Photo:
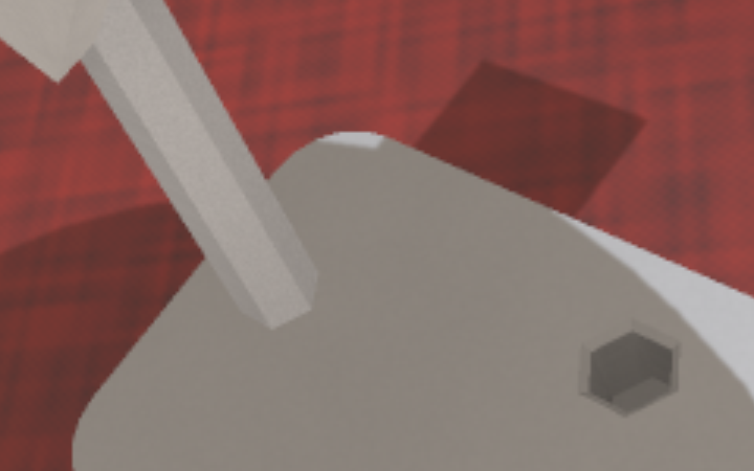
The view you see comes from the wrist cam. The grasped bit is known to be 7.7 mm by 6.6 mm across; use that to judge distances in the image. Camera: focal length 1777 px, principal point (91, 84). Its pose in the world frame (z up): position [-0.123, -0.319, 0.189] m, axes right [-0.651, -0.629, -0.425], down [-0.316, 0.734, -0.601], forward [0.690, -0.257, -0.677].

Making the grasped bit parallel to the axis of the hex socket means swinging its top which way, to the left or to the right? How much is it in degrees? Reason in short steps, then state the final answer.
Leading end at (281, 295)
30 mm back along its center line: (154, 84)
If it were straight, that would be at (144, 92)
The difference has a component of 12.4 px to the right
At about 12.89 px/mm, that's 12.4 / 12.89 = 1.0 mm
Its top leans asin(1.0 / 30) = 2° that way, so its leading end points to the left
Answer: left, 2°
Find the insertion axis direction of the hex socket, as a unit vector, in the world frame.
[0.00, 0.00, -1.00]
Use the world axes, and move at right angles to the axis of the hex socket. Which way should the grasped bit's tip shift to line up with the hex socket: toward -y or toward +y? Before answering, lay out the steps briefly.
Move to the right ≈ 23.4 mm, along [-0.48, -0.88, 0.00]
Move further from the camera ≈ -13.4 mm, along [0.88, -0.48, 0.00]
y: 23.4 × -0.88 + -13.4 × -0.48 = -14.2 mm
Answer: -y
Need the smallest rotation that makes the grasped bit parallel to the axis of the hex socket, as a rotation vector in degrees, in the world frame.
[-2, 0, 0]
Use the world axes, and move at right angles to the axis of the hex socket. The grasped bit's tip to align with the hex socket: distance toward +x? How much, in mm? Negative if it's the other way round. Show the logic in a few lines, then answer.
Move to the right ≈ 23.4 mm, along [-0.48, -0.88, 0.00]
Move further from the camera ≈ -13.4 mm, along [0.88, -0.48, 0.00]
x: 23.4 × -0.48 + -13.4 × 0.88 = -23.0 mm
Answer: -23.0
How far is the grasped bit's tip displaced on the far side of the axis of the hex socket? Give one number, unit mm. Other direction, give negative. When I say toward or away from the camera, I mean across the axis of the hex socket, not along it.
+13.4
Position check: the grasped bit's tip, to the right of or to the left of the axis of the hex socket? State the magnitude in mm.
left, 23.4 mm
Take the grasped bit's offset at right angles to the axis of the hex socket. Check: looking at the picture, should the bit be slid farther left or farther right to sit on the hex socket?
Farther right
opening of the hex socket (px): (628, 366)
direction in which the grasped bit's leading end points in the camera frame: [0.40, 0.62, 0.67]
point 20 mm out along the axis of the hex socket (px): (573, 243)
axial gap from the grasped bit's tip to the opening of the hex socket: 14.9 mm
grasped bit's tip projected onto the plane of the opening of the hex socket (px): (336, 377)
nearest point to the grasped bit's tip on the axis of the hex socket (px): (588, 276)
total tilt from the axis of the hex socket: 2°
